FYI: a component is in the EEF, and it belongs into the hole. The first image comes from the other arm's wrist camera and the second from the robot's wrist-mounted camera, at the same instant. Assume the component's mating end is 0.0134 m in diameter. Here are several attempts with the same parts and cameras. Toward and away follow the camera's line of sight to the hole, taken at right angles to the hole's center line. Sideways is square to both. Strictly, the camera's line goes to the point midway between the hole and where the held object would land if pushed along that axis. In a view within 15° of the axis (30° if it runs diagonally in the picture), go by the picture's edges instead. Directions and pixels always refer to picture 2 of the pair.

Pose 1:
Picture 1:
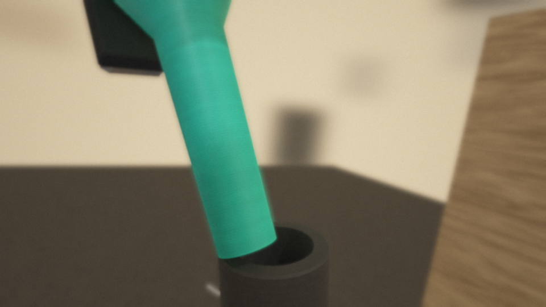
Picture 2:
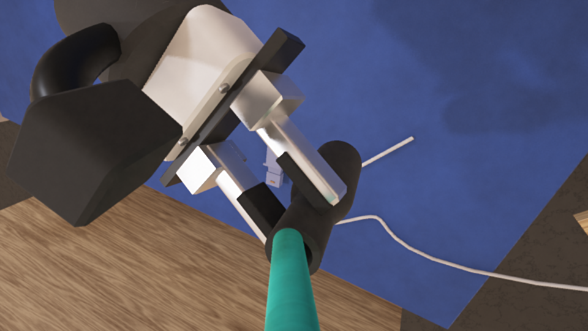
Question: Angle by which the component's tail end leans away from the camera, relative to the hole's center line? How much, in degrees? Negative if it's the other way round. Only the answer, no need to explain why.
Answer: -9
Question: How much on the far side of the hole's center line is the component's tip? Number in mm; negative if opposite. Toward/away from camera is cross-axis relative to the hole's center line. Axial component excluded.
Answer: -6
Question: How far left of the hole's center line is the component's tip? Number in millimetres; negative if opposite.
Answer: 4

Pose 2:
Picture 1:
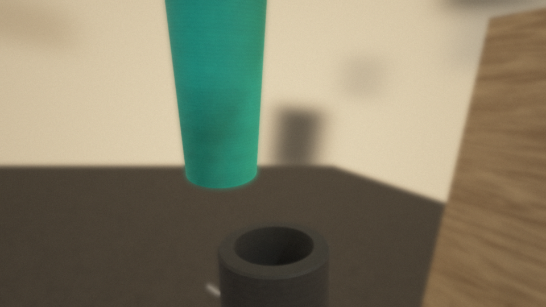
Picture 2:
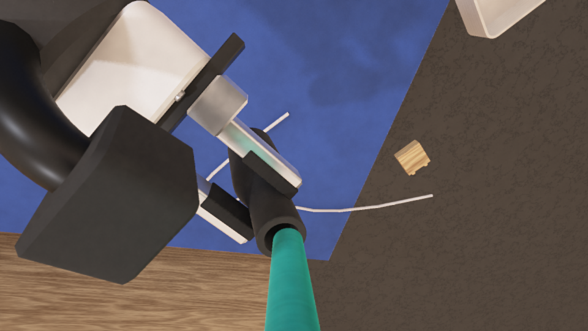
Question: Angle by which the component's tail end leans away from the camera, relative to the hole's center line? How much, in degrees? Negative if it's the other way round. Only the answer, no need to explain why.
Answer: -10
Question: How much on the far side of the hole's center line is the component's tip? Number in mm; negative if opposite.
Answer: -12

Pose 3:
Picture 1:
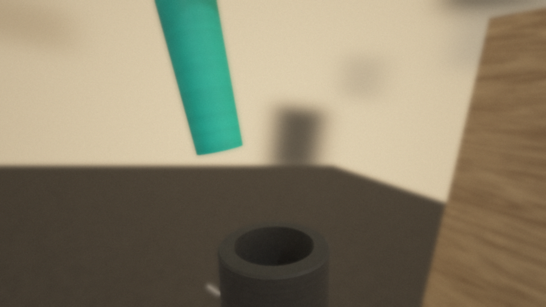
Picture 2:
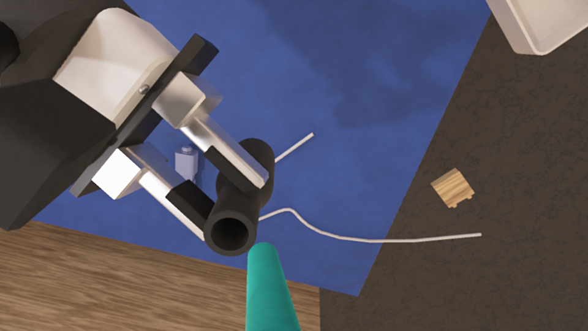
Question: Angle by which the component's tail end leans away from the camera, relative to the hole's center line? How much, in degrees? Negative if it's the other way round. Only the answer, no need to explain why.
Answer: -8
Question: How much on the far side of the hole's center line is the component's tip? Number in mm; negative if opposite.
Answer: -5
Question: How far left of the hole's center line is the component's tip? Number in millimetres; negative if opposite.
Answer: -14

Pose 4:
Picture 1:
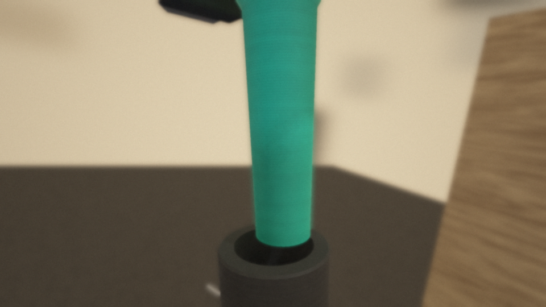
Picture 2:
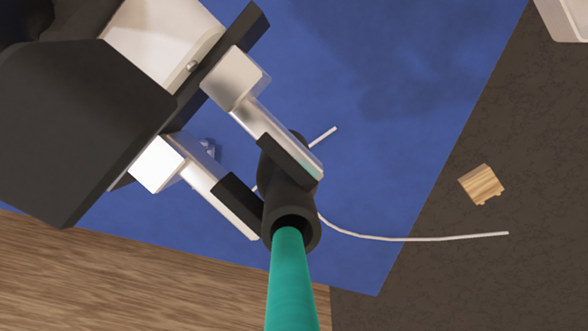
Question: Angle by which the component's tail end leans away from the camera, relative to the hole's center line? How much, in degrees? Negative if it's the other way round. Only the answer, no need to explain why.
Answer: 0
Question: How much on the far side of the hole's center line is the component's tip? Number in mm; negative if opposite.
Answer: 1
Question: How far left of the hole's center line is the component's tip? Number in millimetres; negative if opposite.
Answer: 2
